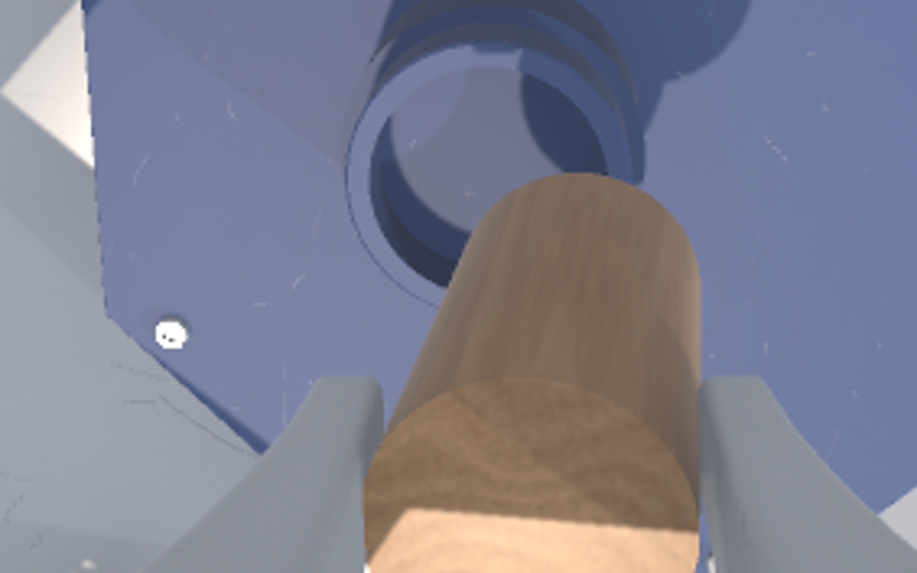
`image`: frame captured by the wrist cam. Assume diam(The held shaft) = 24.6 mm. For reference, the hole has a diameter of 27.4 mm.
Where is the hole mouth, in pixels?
[488, 185]
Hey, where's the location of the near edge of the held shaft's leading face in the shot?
[589, 173]
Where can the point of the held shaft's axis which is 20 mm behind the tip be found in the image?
[562, 368]
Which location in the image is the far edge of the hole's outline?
[481, 297]
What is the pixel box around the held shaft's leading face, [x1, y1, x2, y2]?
[459, 172, 700, 398]
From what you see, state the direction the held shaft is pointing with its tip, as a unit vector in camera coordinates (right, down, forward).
[0.10, -0.39, 0.91]
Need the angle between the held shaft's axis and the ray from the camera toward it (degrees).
21
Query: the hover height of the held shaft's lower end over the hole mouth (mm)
22.4
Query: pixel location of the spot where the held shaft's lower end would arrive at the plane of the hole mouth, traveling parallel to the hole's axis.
[578, 221]
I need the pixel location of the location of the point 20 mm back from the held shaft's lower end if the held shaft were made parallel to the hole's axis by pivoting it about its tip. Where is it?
[580, 368]
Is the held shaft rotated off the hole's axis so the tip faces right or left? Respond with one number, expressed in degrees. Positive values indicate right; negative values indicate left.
5
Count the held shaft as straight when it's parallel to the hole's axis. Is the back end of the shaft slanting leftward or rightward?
It slants leftward.
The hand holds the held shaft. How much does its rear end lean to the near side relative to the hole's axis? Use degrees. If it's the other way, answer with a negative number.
-1
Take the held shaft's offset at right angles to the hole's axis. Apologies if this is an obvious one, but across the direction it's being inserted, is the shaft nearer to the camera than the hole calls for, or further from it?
further
